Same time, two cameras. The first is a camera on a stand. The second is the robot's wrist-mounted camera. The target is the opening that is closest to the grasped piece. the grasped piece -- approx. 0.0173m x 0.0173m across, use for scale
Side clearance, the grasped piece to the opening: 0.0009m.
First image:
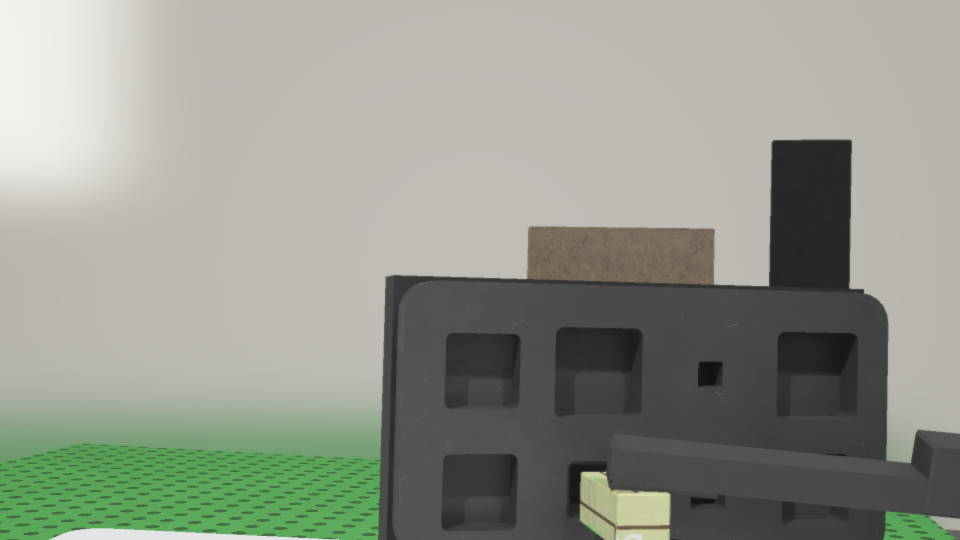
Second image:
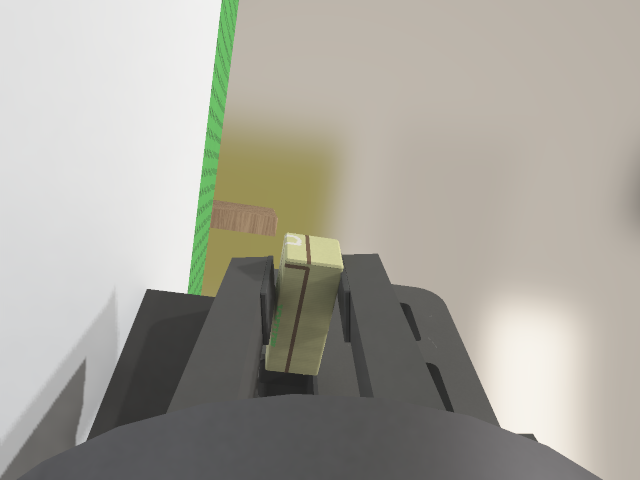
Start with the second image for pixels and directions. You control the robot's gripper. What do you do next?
It's lined up and straight, so guide it straight in.
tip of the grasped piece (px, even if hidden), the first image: (603, 496)
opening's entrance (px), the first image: (596, 491)
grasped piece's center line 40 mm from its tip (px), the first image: (641, 520)
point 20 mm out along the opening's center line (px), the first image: (613, 502)
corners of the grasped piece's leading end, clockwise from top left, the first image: (582, 473), (626, 473), (625, 519), (581, 519)
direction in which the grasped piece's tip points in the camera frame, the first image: [-0.18, 0.03, 0.98]
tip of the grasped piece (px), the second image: (290, 356)
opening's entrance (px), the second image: (286, 377)
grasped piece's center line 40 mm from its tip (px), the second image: (312, 254)
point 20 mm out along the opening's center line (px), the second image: (296, 331)
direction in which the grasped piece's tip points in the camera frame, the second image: [-0.18, 0.86, 0.47]
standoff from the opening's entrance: 9.1 mm
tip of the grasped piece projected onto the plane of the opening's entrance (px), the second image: (286, 377)
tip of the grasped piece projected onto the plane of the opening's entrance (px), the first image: (596, 491)
